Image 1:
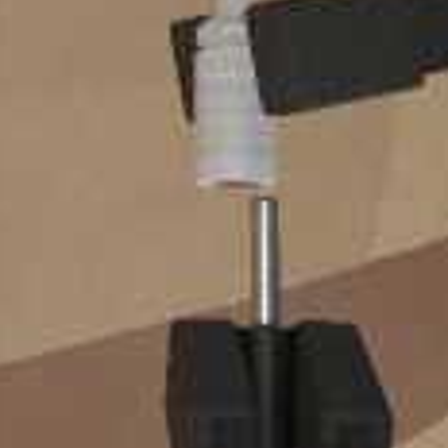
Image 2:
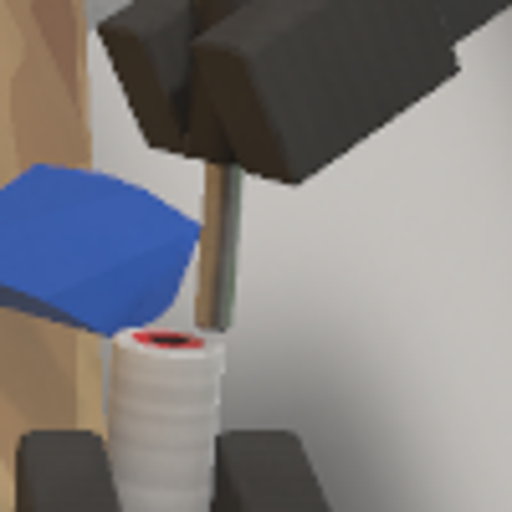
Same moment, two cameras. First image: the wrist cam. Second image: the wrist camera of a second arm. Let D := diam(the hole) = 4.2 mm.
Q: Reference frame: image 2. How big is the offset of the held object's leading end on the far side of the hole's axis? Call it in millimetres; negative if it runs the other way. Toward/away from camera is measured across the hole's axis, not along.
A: -1.1
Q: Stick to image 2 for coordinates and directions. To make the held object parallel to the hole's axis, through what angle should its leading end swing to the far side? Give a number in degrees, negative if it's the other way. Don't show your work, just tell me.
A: 0
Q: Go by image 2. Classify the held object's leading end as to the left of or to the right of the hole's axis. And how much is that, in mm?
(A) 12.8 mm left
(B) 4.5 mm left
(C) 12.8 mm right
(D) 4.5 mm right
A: D
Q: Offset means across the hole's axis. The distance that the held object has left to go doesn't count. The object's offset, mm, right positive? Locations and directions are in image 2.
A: 4.5 mm
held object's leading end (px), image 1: (264,196)
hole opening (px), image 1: (236,184)
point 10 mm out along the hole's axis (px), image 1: (236,255)
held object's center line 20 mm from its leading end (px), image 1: (265,341)
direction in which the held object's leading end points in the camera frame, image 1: [0.02, -0.99, 0.16]
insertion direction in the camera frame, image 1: [0.02, -0.99, 0.16]
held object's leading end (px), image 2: (212,328)
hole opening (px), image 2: (168,339)
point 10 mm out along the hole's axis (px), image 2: (175,246)
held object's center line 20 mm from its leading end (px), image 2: (227,138)
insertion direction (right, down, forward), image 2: [-0.05, 0.99, 0.12]
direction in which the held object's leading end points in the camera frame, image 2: [-0.05, 0.99, 0.12]
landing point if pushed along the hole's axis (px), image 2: (211,346)
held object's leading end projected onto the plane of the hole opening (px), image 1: (264,183)
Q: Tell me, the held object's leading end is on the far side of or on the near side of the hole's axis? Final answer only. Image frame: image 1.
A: near side
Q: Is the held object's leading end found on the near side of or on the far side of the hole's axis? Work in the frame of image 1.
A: near side
